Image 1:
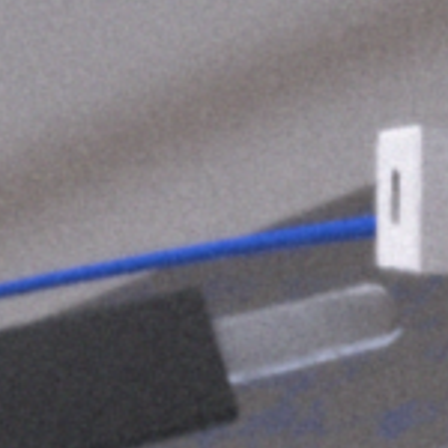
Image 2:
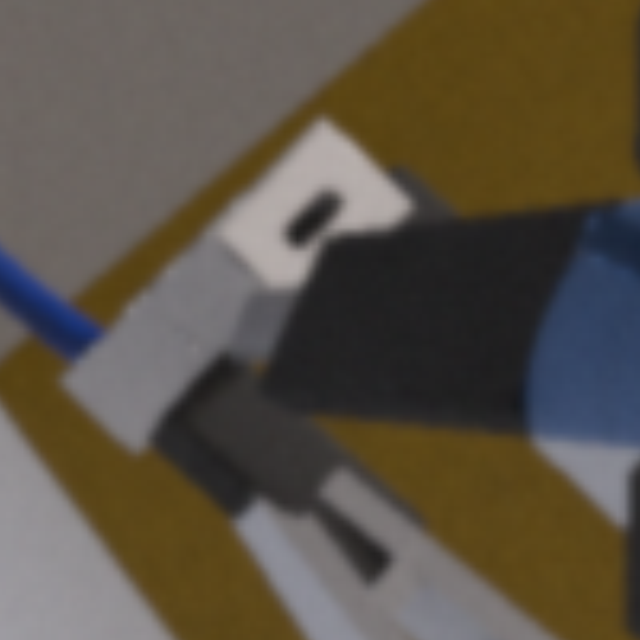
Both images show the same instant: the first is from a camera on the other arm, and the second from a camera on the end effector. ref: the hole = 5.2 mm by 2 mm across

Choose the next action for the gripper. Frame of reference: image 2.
Swing the gripped component's tail end 13° up in the image, pivoting on its tip. Roll it 21° clockwise, as seen from its tail end. Move the gripped component 5 mm right and 7 mm up in the image. Then slide it straight in.
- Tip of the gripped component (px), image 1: (391, 310)
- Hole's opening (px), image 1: (395, 200)
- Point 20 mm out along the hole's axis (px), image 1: (153, 197)
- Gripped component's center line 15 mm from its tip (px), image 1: (221, 352)
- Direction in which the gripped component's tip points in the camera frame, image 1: [0.90, -0.19, 0.40]
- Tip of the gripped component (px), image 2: (247, 324)
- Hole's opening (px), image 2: (313, 218)
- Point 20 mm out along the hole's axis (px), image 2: (418, 126)
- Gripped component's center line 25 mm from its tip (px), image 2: (363, 323)
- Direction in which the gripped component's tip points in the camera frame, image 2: [-0.15, -0.04, 0.99]
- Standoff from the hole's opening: 1 mm
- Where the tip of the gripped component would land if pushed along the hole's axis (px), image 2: (243, 327)
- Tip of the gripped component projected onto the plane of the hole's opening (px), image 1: (401, 310)
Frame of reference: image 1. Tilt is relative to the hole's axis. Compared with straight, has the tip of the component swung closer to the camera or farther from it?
farther
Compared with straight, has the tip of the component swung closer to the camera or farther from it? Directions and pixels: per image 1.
farther
